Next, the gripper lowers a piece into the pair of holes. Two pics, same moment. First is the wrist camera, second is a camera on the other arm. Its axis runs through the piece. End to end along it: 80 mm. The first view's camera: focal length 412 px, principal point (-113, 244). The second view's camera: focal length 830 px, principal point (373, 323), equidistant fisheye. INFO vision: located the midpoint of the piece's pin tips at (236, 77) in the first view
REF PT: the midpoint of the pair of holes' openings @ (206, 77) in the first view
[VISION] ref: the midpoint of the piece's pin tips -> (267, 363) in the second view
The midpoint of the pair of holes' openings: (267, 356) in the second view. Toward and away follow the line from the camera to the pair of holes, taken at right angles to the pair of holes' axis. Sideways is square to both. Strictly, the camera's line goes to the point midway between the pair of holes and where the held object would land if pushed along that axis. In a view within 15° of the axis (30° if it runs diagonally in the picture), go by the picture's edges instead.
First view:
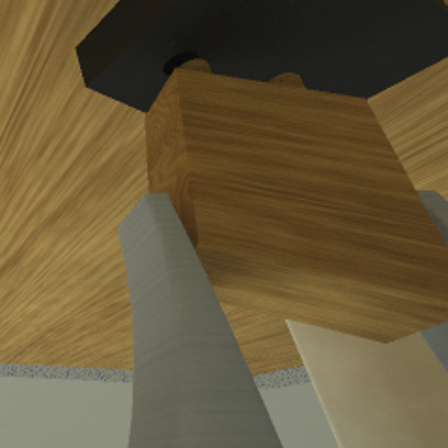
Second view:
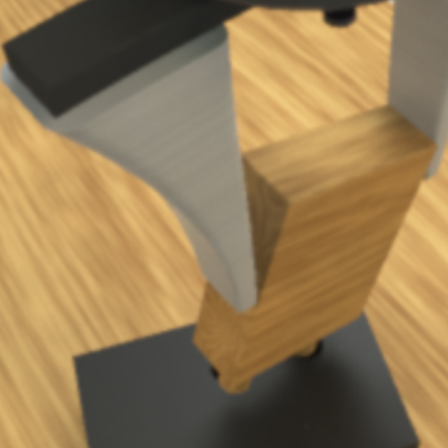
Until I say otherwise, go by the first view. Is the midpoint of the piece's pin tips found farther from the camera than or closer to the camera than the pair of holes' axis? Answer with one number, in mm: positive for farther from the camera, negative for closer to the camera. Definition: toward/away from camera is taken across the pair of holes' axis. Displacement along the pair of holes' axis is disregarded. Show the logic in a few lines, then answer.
The first view: tip at (236, 77), pair of holes at (206, 77)
The second view: tip at (267, 363), pair of holes at (267, 356)
Let g be the gap along the axis, d the offset away from the first view's camera, and s the offset to the right in the first view
s ≈ 6.4 mm
In the first view it looks 4.0 mm out along the axis: 0.77 g + 0.64 d - 0.01 s = 4.0
In the second view it looks -0.2 mm across the axis (right is positive): -0.98 d - 0.19 s = -0.2
Solving: g = 6.1 mm, d = -1.0 mm
=> -1.0
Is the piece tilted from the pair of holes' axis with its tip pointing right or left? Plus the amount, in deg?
Right, 5°
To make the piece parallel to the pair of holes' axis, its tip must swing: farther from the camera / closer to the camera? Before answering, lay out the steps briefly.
If it were straight, the piece would be seen about 52° from end-on
It's seen about 35° from end-on
Its back end leans 52 - 35 = 17° closer to the camera, so its tip points farther from the camera
=> Closer
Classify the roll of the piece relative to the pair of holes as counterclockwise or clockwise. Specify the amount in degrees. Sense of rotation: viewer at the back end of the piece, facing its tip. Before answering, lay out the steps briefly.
Across its tip, its midline runs from (178, 68) to (296, 87)
Matched to the pair of holes, that would run from (196, 48) to (274, 105)
So it's rolled about 24° counterclockwise
=> Counterclockwise, 24°
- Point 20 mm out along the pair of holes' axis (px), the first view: (227, 123)
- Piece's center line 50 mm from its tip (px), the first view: (267, 192)
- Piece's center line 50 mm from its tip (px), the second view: (310, 242)
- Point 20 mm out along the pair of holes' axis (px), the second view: (261, 317)
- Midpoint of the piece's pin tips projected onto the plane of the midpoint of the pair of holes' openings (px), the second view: (269, 374)
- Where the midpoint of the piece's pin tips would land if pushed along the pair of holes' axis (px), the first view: (229, 64)
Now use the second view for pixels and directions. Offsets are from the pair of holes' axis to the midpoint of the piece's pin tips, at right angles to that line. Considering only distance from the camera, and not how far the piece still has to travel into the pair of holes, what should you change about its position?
Move it farther from the camera
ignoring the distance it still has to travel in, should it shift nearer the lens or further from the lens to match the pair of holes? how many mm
further from the lens, 6.5 mm
